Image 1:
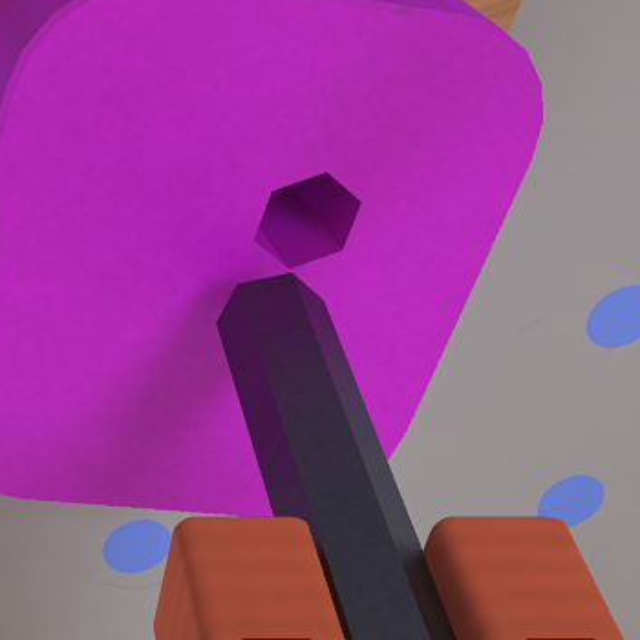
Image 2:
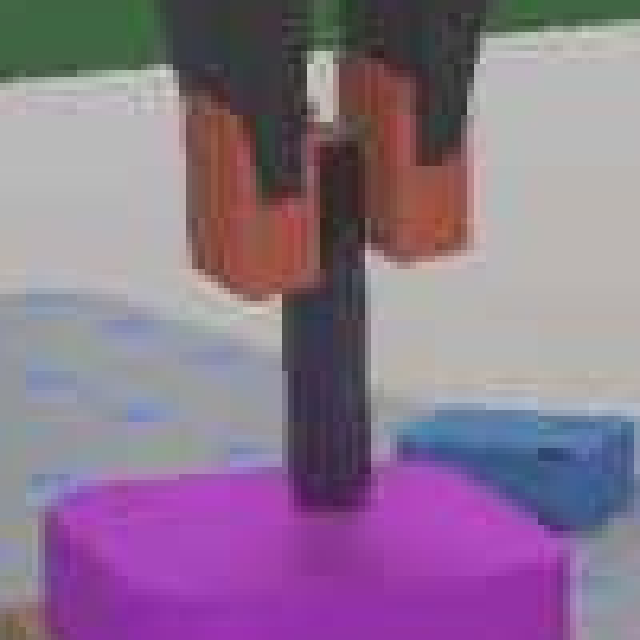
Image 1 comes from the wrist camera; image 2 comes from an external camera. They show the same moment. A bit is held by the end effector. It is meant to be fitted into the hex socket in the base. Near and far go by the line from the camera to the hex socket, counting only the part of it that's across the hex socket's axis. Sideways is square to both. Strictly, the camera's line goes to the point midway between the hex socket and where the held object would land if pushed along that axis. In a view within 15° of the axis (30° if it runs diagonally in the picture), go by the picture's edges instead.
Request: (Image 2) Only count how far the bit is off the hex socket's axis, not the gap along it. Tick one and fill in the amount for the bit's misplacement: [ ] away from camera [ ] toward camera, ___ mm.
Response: Toward camera, 7.4 mm

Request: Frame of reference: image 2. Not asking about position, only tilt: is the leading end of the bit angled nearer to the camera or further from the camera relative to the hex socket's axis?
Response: further

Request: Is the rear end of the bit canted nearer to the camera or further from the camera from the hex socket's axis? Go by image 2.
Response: nearer

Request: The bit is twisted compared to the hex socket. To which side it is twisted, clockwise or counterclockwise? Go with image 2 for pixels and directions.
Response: Clockwise
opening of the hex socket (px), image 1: x=307, y=221
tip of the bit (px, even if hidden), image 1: x=268, y=307
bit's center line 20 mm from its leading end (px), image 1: x=331, y=489
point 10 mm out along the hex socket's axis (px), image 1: x=357, y=284
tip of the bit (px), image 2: x=329, y=492
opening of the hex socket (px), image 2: x=331, y=505
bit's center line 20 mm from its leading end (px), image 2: x=324, y=310
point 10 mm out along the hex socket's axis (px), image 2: x=330, y=410
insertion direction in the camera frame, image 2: [0.00, 1.00, 0.07]
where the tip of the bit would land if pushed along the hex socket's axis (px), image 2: x=329, y=522
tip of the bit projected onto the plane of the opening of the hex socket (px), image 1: x=255, y=287

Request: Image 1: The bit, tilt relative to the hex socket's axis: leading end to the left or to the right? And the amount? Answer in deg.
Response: 10 degrees right

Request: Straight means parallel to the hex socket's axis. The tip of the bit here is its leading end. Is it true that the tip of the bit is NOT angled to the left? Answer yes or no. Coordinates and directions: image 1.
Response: yes
